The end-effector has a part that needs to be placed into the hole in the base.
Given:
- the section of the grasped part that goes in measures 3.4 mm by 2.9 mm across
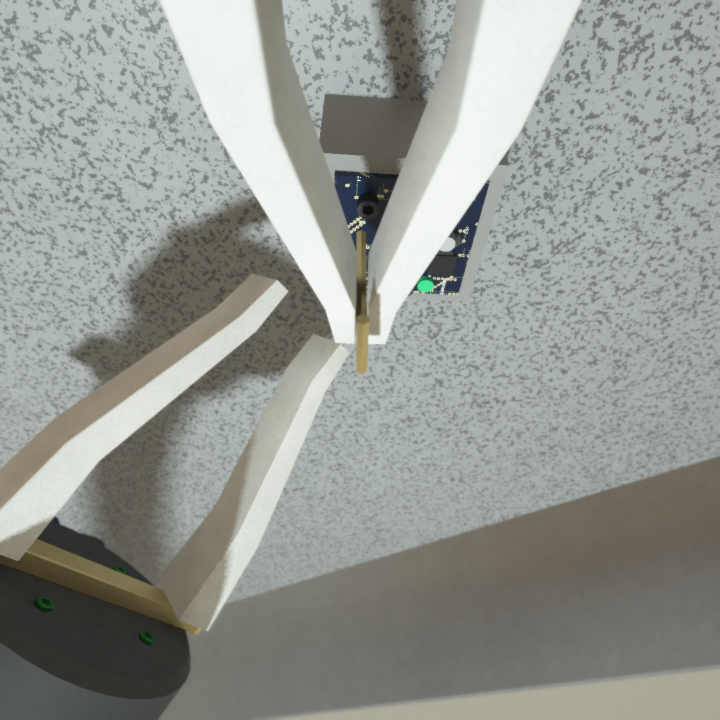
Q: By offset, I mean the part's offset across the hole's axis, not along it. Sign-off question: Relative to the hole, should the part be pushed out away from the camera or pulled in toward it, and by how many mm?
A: In toward the camera, 1.4 mm
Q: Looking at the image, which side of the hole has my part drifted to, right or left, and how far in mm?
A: Left, 2.1 mm
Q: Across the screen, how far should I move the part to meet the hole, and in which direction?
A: 2.1 mm to the right
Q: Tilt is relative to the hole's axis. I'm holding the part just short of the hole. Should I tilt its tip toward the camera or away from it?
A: Away from the camera.
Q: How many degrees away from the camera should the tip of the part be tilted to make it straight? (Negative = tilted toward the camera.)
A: 4°
